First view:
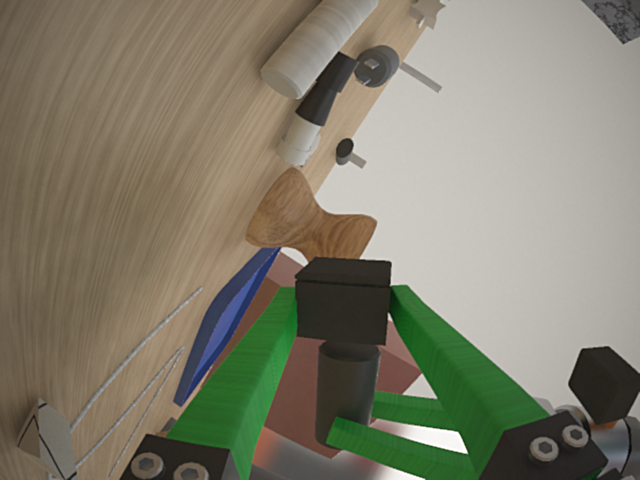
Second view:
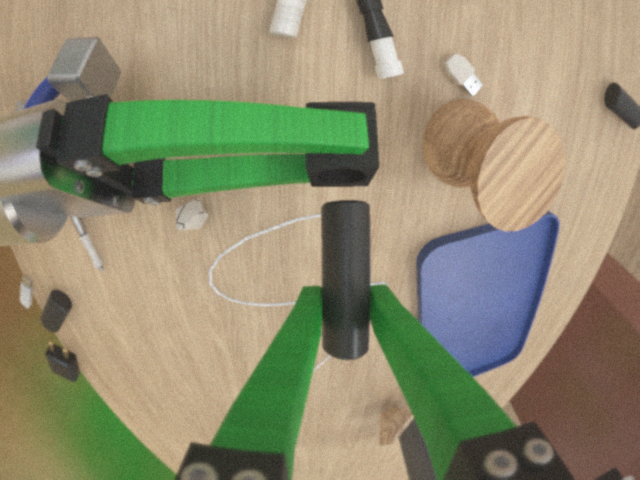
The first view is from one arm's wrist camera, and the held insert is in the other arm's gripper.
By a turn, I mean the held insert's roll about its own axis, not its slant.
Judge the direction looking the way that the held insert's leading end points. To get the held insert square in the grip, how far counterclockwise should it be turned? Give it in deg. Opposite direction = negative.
5

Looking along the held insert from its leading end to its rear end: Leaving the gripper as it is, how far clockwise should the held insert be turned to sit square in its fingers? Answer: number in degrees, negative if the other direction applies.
5

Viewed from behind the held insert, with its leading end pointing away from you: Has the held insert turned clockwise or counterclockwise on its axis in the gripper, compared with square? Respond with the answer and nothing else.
Clockwise
